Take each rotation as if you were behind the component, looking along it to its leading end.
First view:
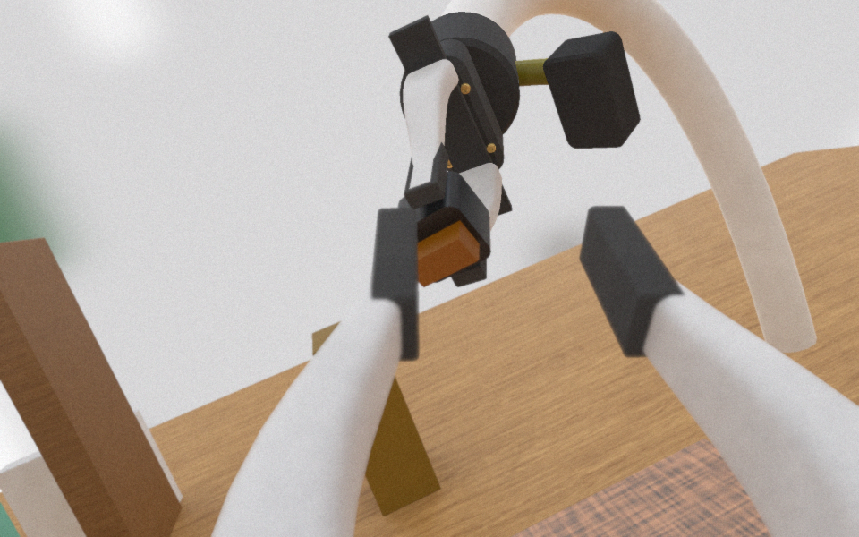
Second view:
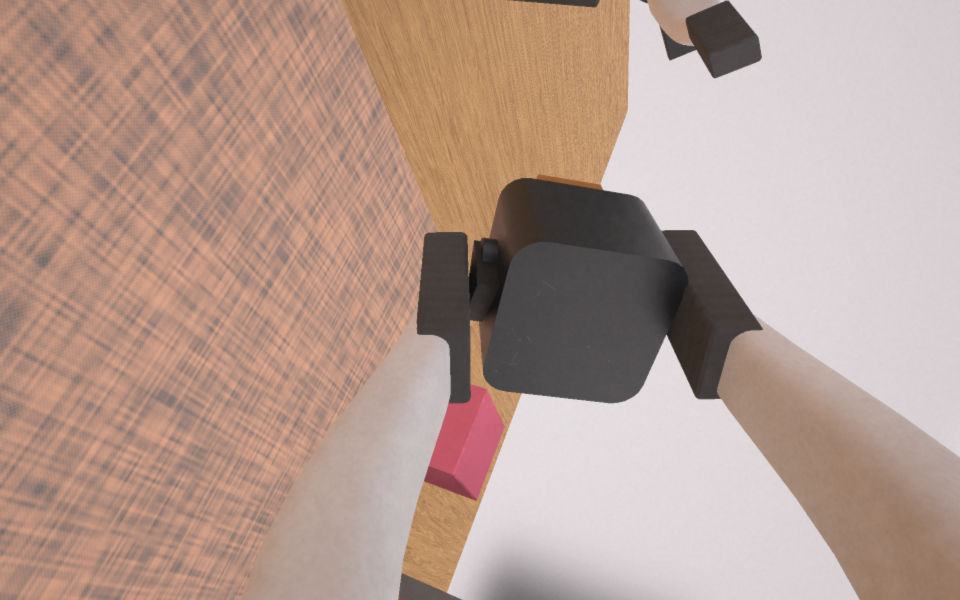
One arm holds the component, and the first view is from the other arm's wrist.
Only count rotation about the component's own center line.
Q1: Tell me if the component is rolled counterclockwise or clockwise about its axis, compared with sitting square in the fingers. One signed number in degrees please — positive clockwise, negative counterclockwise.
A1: 11

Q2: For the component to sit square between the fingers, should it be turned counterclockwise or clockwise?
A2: Counterclockwise
